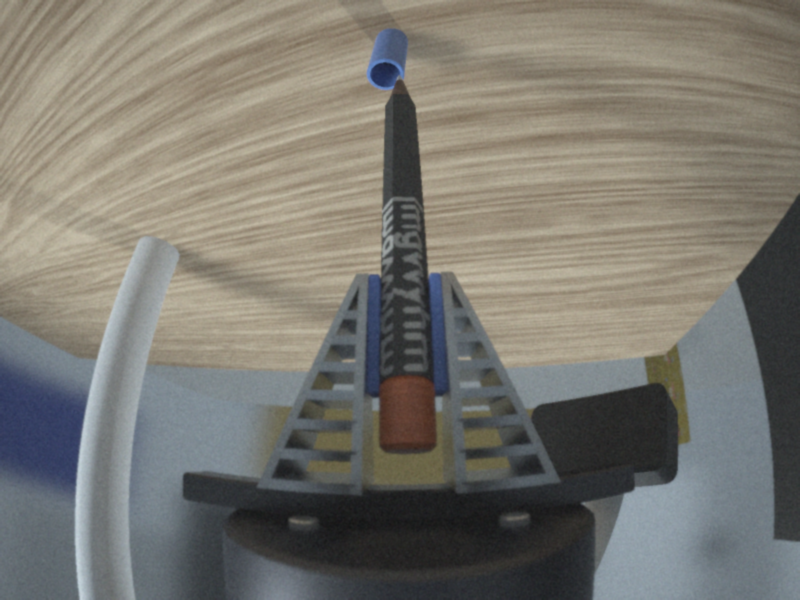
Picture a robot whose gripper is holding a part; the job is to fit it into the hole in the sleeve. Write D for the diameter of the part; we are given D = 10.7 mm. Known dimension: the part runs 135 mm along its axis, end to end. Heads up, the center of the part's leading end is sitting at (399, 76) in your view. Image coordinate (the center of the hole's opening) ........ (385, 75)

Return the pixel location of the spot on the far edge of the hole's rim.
(383, 87)
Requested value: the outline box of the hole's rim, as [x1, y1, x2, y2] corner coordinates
[370, 62, 400, 87]
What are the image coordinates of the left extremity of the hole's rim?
(370, 73)
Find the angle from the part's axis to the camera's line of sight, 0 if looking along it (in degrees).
26°
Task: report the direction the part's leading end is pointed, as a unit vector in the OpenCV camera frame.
[-0.01, -0.86, 0.51]
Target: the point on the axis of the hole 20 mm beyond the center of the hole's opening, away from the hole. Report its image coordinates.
(380, 100)
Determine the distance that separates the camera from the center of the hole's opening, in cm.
16.0 cm
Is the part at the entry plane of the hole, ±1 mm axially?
Yes
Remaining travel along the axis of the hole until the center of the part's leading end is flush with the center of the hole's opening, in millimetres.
0.2 mm
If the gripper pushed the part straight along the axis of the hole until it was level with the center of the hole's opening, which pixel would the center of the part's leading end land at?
(399, 76)
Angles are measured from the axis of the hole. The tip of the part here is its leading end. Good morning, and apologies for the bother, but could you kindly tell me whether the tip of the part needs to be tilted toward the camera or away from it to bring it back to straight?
Toward
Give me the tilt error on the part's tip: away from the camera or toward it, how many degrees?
Away from the camera, 4°
